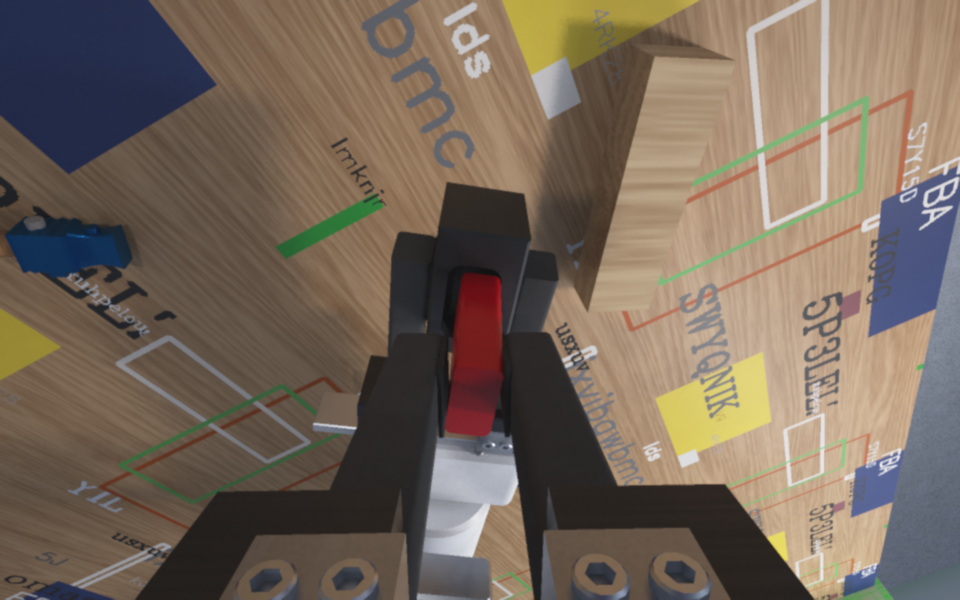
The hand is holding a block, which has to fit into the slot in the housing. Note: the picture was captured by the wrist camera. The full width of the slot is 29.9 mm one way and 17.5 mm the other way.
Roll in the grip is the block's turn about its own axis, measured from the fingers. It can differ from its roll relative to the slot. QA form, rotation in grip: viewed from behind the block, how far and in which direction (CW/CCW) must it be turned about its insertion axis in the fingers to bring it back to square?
8° CCW
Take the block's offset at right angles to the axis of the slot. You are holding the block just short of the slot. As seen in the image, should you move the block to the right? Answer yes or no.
No
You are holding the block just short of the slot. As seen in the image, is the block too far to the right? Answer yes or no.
Yes
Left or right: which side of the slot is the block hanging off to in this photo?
right
